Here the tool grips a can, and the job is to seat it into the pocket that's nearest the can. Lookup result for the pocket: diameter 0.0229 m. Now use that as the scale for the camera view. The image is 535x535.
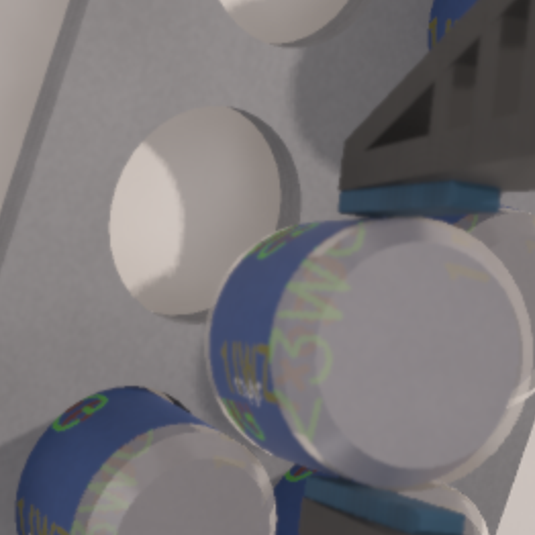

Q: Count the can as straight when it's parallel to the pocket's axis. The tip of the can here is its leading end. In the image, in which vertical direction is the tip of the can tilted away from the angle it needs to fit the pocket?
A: Down
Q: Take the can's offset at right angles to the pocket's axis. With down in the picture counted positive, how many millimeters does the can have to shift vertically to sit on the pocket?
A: -7 mm
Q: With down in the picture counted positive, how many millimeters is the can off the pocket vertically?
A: 7 mm
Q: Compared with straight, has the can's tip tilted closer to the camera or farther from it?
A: Farther from the camera.
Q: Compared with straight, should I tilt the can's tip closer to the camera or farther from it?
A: Closer to the camera.
